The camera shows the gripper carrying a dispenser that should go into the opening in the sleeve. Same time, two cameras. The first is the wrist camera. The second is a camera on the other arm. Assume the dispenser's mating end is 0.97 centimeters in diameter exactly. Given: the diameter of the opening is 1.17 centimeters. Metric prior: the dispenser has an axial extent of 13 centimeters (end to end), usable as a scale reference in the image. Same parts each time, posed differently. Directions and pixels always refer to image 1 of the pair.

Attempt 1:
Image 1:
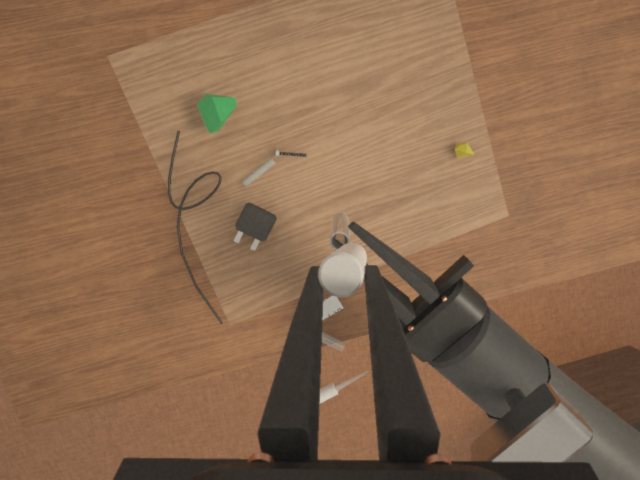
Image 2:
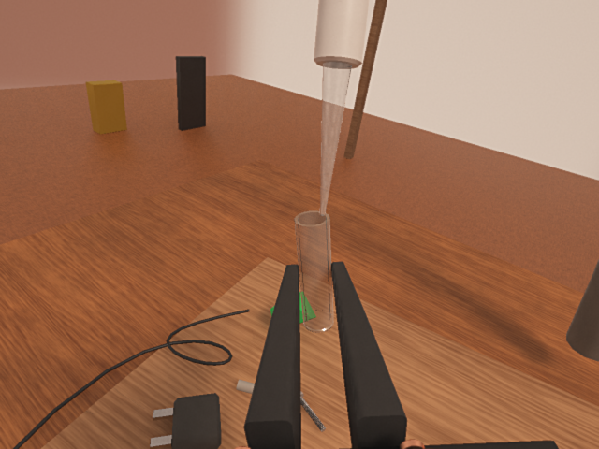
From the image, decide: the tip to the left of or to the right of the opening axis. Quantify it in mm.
Right, 10.8 mm

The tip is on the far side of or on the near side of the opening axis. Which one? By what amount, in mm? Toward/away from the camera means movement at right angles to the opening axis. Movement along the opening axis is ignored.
Far side, 5.1 mm

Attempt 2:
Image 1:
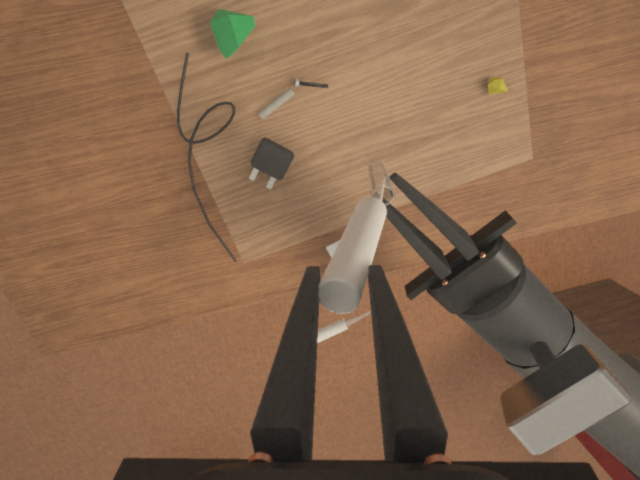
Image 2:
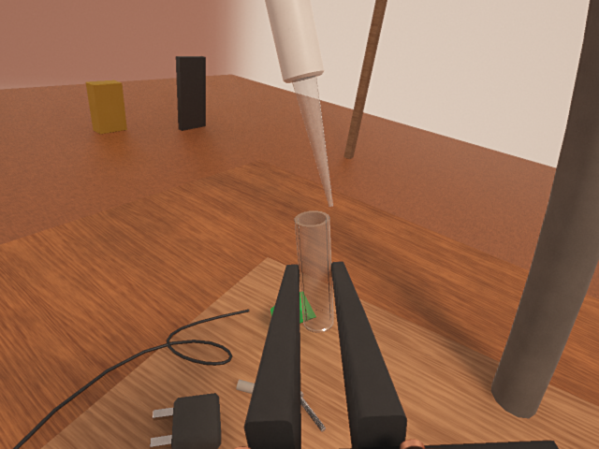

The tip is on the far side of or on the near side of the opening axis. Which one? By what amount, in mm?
Near side, 12.2 mm

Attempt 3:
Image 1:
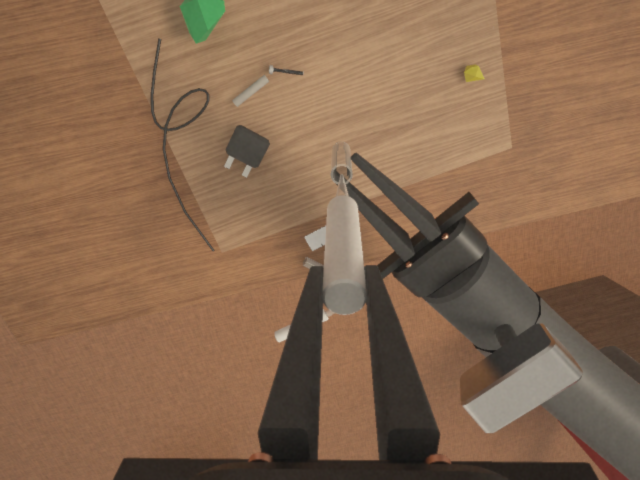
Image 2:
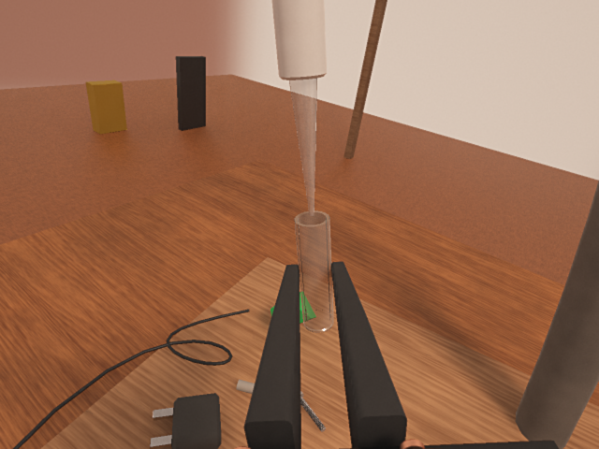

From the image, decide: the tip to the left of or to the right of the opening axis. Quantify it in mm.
0.0 mm

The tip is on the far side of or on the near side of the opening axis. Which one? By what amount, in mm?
0.0 mm

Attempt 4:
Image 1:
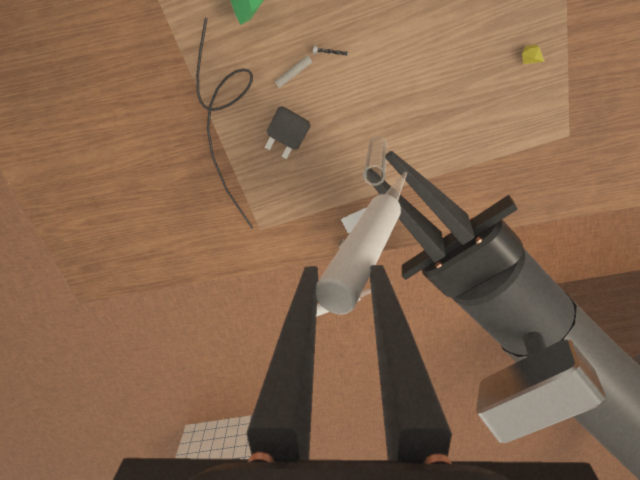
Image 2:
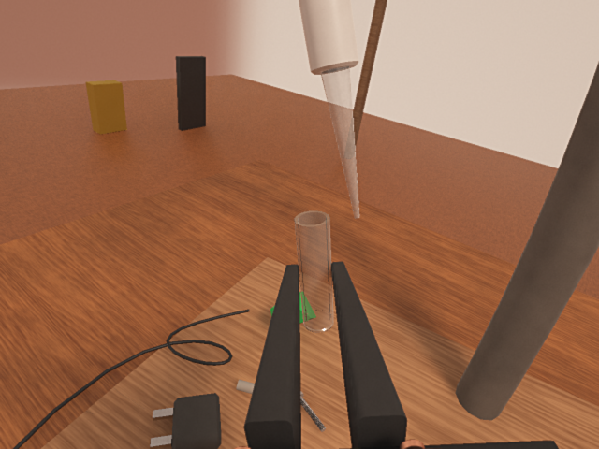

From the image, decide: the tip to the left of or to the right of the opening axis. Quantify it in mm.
Right, 19.5 mm

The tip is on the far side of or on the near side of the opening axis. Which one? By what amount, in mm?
Near side, 3.9 mm
